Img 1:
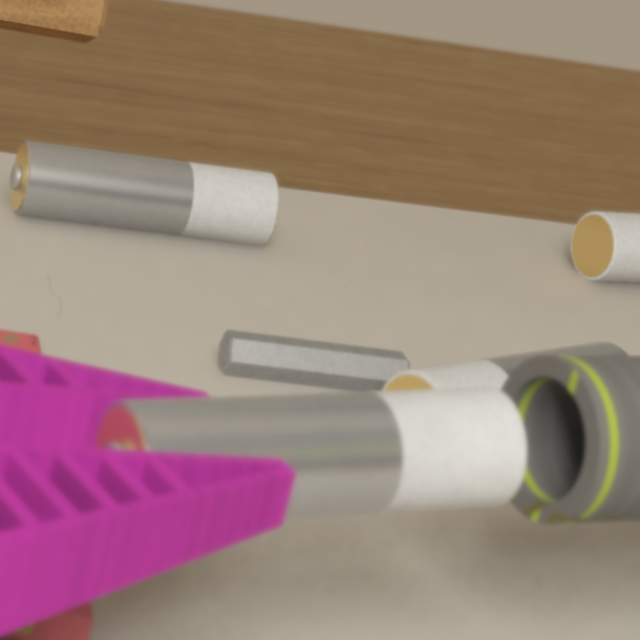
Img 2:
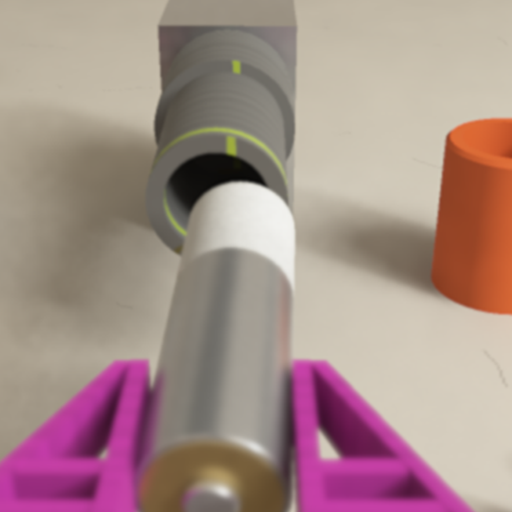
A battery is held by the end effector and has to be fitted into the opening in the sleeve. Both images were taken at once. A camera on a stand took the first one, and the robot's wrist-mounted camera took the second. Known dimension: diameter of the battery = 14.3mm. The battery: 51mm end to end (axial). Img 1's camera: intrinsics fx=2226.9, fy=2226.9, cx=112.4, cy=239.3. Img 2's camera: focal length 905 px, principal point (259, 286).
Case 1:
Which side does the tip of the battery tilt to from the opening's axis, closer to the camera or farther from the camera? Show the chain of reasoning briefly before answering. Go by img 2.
Tip at (241, 229)
50 mm back along its center line: (211, 498)
If it were straight, that would be at (229, 480)
The difference has a component of 20.7 px farther from the camera
At about 8.69 px/mm, that's 20.7 / 8.69 = 2.4 mm
Its tail end leans asin(2.4 / 50) = 3° that way, so its tip points closer to the camera
So: closer
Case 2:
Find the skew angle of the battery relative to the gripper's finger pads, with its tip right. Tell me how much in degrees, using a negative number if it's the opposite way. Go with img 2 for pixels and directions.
+2
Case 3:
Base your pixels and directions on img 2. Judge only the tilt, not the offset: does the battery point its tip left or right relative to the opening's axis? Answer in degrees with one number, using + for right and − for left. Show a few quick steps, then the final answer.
Tip at (241, 229)
50 mm back along its center line: (211, 498)
If it were straight, that would be at (229, 480)
The difference has a component of 16.8 px left
At about 11.42 px/mm, that's 16.8 / 11.42 = 1.5 mm
Its tail end leans asin(1.5 / 50) = 2° that way, so its tip points right
So: +2
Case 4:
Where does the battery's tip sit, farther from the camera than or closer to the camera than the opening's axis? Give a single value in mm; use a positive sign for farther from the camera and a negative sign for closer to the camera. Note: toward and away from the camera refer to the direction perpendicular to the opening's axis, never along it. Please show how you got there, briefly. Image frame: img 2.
Img 2: tip at (241, 229), opening at (216, 203)
Img 1: tip at (493, 446), opening at (544, 439)
Let g be the gap along the axis, d the offset away from img 2's camera, and s the offset to the right in img 2
s ≈ 3.7 mm
In img 2 it looks 3.1 mm out along the axis: 0.41 g + 0.91 d - 0.03 s = 3.1
In img 1 it looks 6.0 mm out along the axis: 0.77 g + 0.33 d - 0.54 s = 6.0
Solving: g = 11.0 mm, d = -1.4 mm
So: -1.4
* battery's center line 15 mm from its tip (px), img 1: (387, 451)
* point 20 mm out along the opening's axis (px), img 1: (412, 441)
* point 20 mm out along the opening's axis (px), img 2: (209, 267)
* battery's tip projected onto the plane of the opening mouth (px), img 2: (243, 196)
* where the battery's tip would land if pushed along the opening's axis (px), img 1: (564, 445)
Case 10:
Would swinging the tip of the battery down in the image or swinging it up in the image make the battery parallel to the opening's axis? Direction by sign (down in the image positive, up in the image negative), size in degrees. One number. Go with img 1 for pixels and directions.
+1
